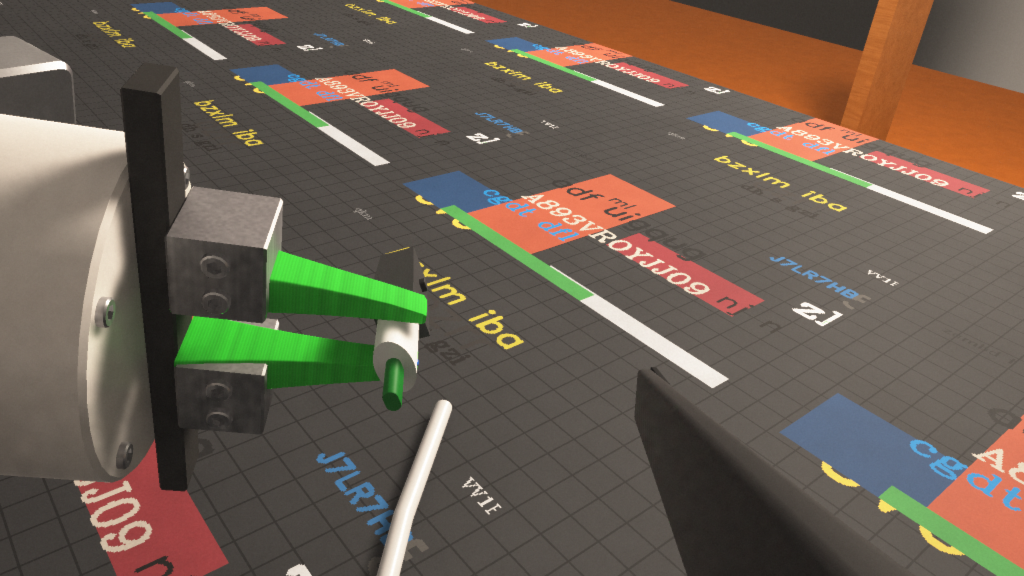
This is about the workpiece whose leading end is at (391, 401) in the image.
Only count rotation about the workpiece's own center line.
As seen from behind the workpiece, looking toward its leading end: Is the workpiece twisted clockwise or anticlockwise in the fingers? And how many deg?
25° clockwise
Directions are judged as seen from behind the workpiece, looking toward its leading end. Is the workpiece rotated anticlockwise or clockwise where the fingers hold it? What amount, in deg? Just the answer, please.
25° clockwise
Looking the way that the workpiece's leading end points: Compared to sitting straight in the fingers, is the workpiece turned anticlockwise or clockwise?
clockwise
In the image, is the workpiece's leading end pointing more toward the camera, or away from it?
toward
